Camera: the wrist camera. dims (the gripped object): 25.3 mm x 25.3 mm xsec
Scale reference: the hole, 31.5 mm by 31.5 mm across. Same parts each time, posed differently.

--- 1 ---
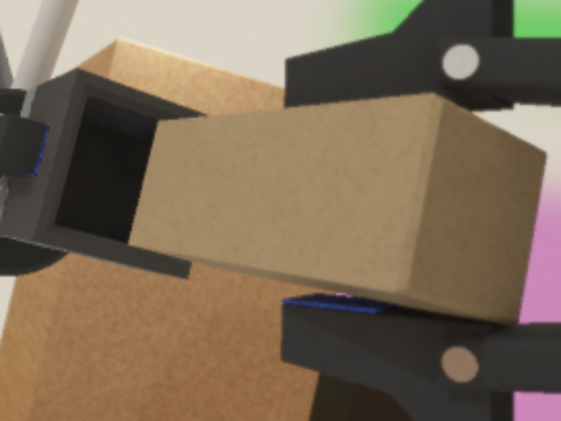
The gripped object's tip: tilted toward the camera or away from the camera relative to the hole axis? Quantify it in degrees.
Toward, 6.1 degrees

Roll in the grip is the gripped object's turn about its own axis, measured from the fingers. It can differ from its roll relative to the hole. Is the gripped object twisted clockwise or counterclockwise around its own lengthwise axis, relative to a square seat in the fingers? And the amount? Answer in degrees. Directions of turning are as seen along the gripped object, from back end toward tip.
Clockwise, 13.5 degrees

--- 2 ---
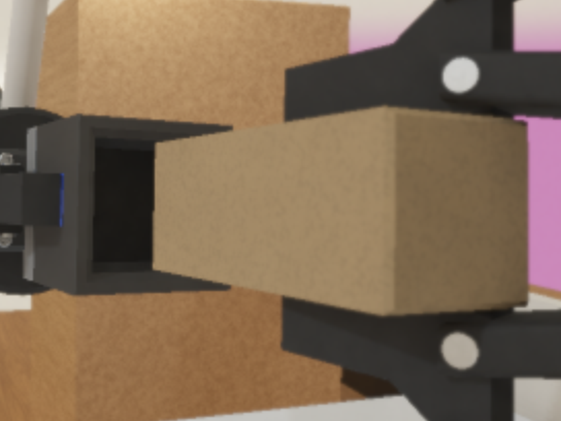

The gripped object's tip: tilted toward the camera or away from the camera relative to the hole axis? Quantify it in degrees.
0.0 degrees

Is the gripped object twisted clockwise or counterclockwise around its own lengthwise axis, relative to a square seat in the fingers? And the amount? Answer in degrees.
0.0 degrees
